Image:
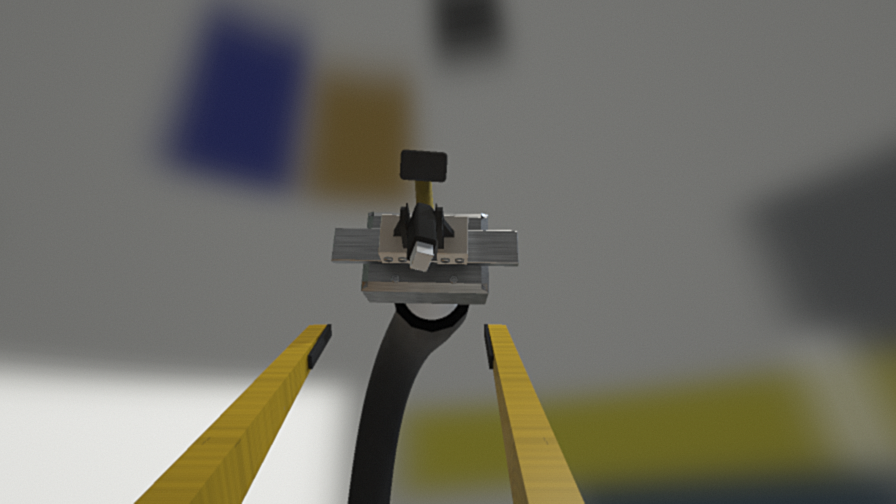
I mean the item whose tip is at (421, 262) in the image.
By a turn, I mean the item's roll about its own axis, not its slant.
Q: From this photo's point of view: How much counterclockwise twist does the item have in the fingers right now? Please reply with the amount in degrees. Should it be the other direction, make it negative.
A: -19
